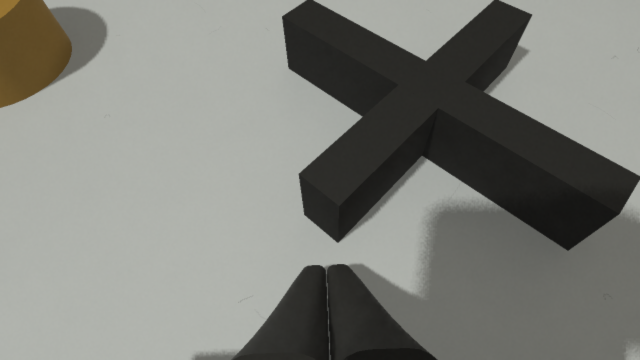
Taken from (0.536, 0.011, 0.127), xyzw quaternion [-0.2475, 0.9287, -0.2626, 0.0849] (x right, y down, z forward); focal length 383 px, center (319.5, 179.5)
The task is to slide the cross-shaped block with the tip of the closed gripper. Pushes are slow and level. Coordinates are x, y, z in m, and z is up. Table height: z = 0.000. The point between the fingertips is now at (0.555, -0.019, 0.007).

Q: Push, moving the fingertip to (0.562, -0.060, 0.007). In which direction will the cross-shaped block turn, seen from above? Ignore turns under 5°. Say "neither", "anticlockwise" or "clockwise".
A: clockwise
